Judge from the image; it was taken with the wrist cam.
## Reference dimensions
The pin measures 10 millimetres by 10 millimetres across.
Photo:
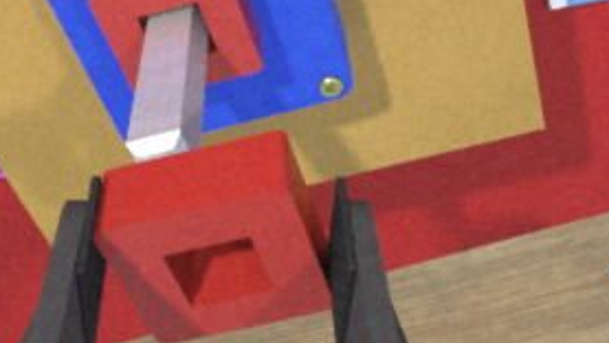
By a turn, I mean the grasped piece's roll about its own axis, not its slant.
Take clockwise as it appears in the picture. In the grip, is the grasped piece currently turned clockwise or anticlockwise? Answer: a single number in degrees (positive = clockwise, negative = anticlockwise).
-18

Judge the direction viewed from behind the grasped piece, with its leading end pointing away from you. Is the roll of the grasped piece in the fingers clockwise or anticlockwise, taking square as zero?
Anticlockwise

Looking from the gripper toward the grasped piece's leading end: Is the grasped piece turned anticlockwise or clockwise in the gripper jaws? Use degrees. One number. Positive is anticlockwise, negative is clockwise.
18
